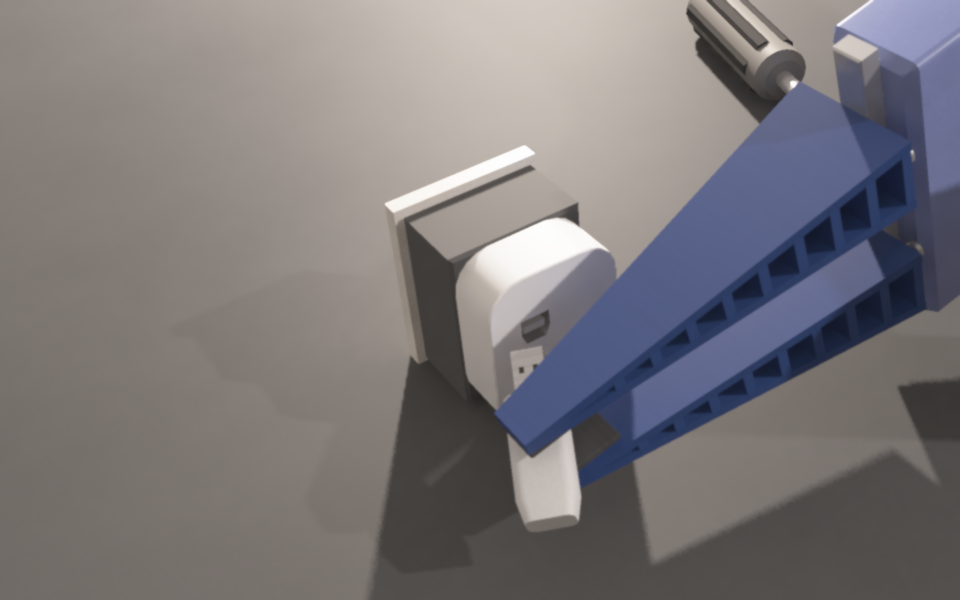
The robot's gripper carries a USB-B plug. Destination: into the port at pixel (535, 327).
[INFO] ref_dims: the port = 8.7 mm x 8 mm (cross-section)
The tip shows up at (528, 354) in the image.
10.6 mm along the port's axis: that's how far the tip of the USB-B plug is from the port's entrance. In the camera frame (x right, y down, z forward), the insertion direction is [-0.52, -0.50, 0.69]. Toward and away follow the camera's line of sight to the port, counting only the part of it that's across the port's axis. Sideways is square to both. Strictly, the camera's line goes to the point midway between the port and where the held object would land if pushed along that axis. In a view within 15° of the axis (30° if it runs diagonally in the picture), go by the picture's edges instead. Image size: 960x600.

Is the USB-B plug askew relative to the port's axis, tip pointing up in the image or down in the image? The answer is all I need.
Up
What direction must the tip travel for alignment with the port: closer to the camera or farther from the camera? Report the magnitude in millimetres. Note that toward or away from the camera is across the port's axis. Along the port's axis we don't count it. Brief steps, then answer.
Tip at (528, 354), port at (535, 327)
Gap along the axis ≈ 10.6 mm
Pushed straight in, it lands at (505, 332)
Its miss has a component of 18.3 px closer to the camera
Scale that way ≈ 2.58 px/mm
Offset = 18.3 / 2.58 = 7.1 mm
So: 7.1 mm farther
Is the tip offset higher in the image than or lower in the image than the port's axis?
Lower
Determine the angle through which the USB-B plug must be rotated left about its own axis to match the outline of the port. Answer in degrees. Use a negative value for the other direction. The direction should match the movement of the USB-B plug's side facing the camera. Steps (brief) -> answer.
Across its tip, its midline runs from (513, 357) to (544, 351)
Matched to the port, that would run from (512, 355) to (544, 353)
So it's rolled about 15° left
So: -15
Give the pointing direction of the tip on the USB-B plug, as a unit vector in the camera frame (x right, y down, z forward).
[-0.10, -0.86, 0.51]
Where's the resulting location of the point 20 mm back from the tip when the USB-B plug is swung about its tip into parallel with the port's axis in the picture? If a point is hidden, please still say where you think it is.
(574, 399)
